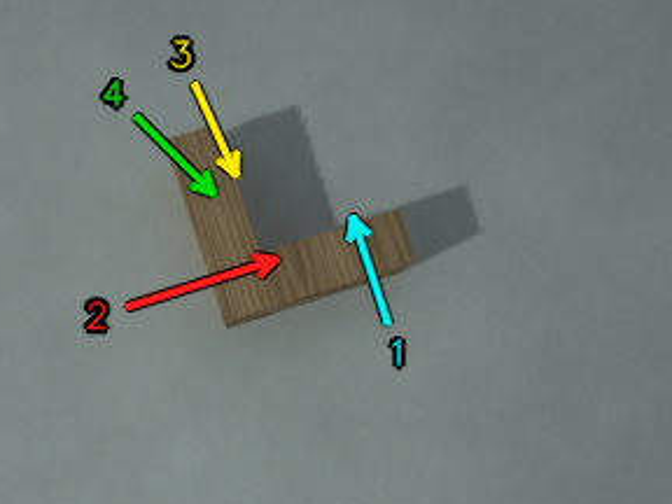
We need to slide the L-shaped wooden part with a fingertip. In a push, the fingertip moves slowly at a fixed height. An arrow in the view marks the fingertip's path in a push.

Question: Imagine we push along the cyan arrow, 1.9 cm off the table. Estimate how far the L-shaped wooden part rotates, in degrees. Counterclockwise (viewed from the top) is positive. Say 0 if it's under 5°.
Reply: 33
